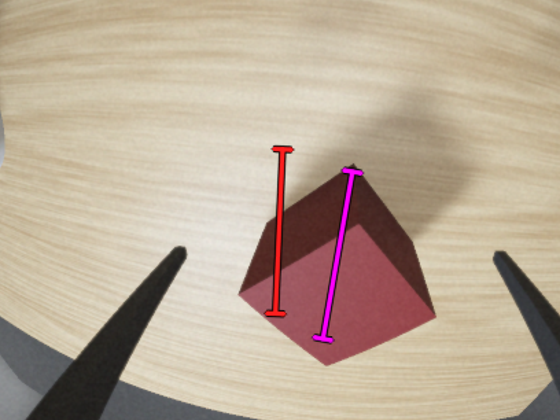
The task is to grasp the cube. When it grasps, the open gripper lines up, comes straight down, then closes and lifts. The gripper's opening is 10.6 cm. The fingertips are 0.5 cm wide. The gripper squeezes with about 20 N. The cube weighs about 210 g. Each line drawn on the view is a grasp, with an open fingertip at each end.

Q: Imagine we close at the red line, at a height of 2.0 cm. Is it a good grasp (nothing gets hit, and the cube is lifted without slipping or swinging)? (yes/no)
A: no
